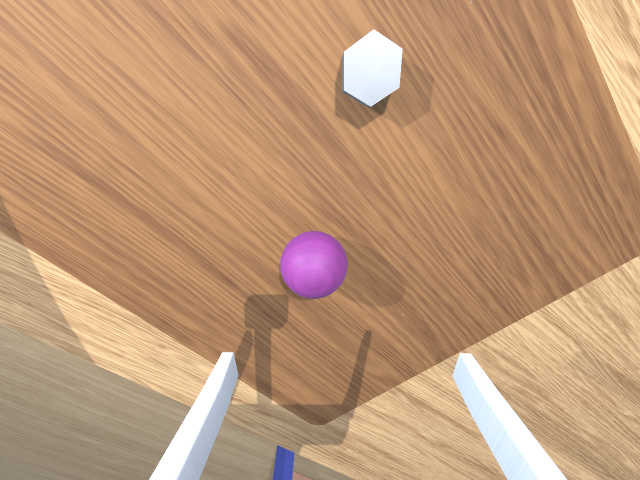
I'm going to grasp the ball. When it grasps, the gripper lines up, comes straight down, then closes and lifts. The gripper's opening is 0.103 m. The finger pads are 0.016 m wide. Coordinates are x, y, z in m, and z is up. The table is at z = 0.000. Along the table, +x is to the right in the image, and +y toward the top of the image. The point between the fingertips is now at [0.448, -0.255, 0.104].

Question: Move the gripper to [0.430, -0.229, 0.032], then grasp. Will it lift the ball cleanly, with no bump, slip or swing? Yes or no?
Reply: No

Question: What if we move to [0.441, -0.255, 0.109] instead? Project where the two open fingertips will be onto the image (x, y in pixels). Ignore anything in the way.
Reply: [217, 373] and [444, 374]

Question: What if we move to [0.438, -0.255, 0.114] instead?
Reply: [205, 383] and [441, 385]

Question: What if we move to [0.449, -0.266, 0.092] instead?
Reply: [248, 357] and [442, 358]

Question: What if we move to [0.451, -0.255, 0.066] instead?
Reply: [259, 308] and [431, 308]
